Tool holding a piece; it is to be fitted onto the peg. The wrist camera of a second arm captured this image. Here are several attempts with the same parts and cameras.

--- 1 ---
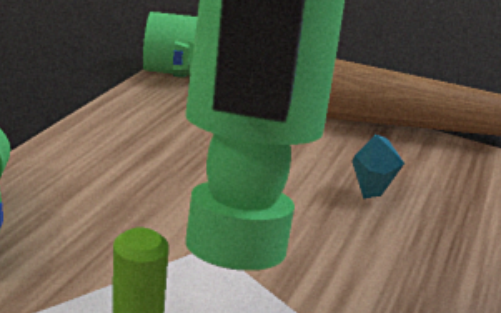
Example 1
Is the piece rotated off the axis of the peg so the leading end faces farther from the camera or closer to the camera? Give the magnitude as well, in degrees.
11.2° closer

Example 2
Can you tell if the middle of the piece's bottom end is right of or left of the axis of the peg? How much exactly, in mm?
23 mm right

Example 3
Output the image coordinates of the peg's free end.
x=141, y=238

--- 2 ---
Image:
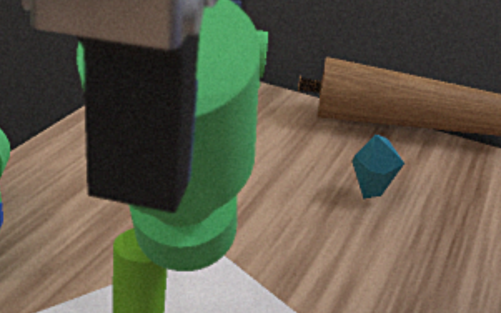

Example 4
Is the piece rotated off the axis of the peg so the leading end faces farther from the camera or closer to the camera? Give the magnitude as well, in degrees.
26.5° farther

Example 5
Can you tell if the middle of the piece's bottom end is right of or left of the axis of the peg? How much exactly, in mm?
10 mm right

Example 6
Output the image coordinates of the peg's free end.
x=141, y=238

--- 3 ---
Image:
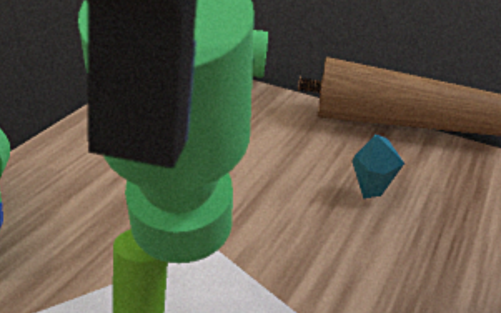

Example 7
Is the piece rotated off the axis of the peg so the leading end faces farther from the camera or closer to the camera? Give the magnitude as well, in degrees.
19.4° farther

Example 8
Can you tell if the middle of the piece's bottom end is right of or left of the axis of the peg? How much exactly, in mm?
9 mm right

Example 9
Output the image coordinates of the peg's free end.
x=141, y=238

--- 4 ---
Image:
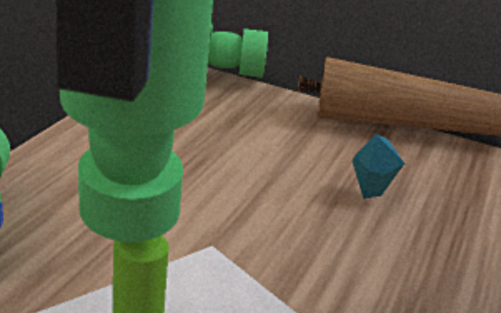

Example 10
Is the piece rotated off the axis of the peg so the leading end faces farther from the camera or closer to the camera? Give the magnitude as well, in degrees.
4.8° farther

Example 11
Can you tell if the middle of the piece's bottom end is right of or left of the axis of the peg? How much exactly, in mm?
3 mm left

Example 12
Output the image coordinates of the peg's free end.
x=141, y=238

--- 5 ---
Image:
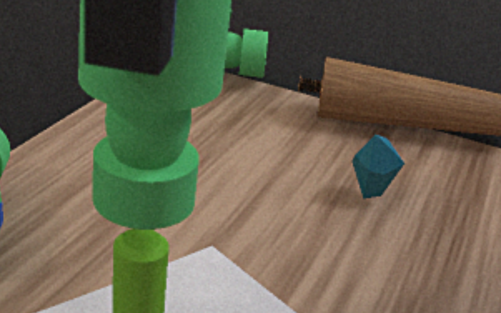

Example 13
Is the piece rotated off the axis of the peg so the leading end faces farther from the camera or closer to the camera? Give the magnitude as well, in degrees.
0.0°

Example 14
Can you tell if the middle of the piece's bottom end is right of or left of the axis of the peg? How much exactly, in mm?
0 mm

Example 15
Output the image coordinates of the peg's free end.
x=141, y=238
